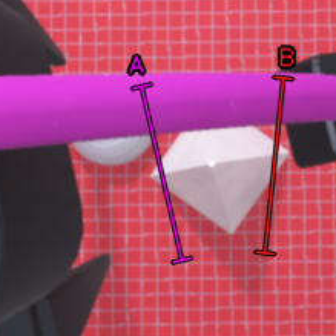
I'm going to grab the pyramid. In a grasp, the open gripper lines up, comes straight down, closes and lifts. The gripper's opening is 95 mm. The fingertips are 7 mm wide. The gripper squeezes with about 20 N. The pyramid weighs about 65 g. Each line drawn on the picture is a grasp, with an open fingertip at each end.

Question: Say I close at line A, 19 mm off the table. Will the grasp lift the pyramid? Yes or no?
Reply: No
